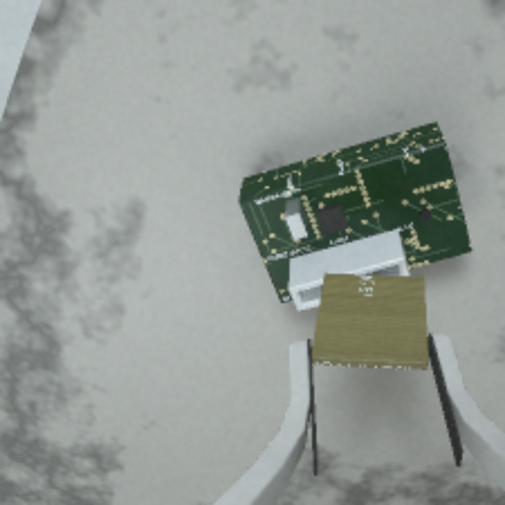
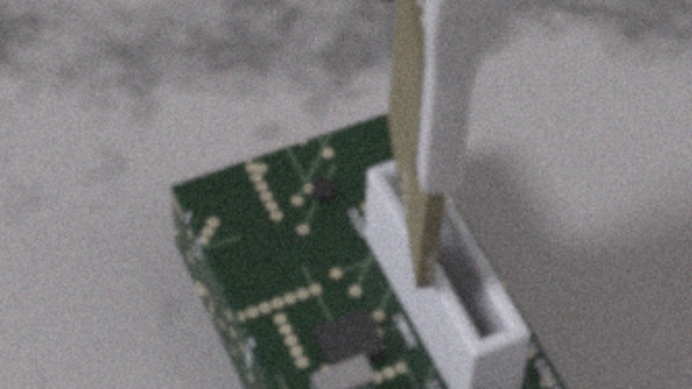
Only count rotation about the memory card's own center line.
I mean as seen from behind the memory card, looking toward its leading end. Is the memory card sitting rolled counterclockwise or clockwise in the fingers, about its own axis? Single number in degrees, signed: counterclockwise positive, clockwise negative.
0
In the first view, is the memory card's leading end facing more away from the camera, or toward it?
away
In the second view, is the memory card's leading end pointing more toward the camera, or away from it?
away
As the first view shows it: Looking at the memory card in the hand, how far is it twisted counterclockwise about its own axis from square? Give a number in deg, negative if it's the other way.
0
